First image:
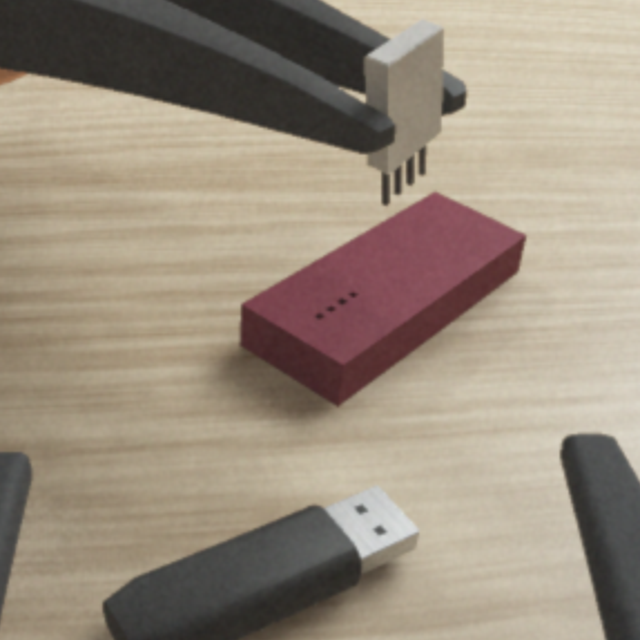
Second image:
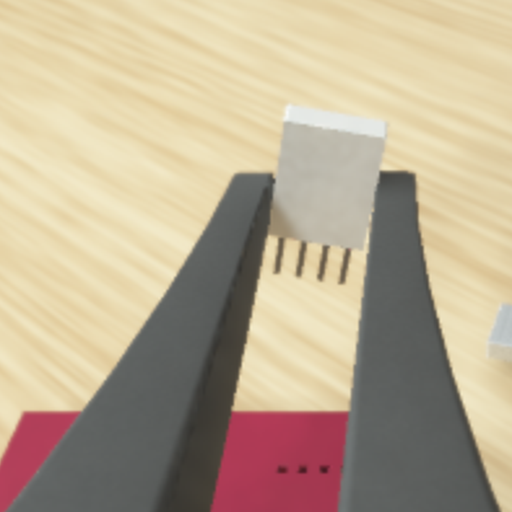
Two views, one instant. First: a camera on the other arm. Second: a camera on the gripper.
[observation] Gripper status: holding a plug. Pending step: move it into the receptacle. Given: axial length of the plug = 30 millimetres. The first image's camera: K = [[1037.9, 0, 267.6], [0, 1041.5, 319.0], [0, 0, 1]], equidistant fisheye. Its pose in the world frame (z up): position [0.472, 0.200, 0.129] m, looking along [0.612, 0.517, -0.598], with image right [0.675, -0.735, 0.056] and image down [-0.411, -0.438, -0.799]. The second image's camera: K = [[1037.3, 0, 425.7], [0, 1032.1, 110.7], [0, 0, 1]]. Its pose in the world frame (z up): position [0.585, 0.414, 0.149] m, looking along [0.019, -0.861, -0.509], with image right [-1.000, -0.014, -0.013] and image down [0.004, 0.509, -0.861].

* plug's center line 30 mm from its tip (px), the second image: (337, 120)
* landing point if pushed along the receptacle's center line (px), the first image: (382, 331)
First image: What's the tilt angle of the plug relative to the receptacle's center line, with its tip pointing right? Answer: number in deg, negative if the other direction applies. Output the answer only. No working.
6
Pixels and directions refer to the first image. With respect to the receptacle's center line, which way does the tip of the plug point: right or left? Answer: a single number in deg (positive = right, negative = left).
6
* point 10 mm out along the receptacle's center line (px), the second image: (310, 426)
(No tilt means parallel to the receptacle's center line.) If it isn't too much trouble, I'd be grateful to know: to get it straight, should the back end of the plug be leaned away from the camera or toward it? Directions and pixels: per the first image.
Away
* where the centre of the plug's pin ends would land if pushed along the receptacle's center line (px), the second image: (322, 415)
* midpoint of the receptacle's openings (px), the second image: (314, 469)
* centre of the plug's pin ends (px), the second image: (309, 277)
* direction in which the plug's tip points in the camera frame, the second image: [-0.19, 0.85, 0.49]
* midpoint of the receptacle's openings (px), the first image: (336, 304)
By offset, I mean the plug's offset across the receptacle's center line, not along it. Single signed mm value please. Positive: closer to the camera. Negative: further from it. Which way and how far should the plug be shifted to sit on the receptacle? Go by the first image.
-7
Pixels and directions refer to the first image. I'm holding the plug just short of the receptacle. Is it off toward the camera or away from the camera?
It's off toward the camera.
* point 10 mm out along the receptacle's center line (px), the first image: (341, 262)
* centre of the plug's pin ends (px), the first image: (404, 188)
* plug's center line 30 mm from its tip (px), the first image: (405, 40)
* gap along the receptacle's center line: 31 mm
